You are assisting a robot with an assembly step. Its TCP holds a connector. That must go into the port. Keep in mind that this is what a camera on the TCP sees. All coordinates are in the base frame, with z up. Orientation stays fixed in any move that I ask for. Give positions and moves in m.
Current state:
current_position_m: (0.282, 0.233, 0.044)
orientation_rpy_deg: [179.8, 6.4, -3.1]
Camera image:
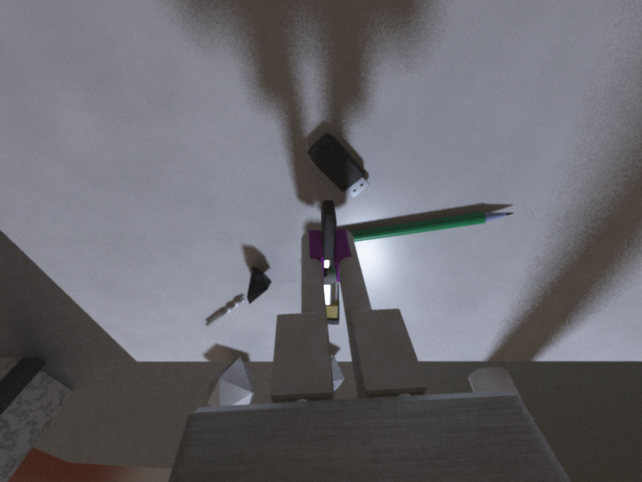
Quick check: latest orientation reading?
[179.8, 6.4, -3.1]
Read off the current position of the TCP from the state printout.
(0.282, 0.233, 0.044)
